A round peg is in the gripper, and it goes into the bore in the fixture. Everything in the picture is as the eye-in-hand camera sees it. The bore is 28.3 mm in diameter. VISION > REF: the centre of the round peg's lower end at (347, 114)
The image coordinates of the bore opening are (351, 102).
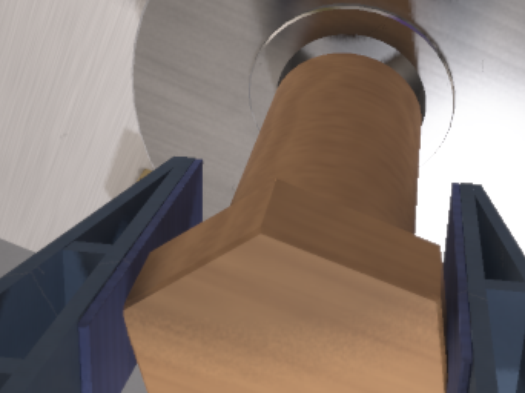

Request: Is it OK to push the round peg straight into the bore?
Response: Yes. It's lined up and straight, so slide it straight in.
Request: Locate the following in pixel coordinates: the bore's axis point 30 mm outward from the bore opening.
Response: (329, 200)
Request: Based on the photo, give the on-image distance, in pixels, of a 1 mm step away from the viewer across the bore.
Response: 4.6
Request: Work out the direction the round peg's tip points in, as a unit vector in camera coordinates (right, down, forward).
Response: [0.05, -0.46, 0.89]
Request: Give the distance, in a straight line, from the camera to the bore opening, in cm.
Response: 14.6 cm
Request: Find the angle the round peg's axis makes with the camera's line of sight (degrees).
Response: 31
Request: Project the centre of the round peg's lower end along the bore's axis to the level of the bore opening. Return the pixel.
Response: (350, 102)
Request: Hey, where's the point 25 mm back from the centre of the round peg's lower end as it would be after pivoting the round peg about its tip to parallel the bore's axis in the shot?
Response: (328, 197)
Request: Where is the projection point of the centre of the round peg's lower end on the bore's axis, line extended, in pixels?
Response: (348, 114)
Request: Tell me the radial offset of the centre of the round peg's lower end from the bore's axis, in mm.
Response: 0.1
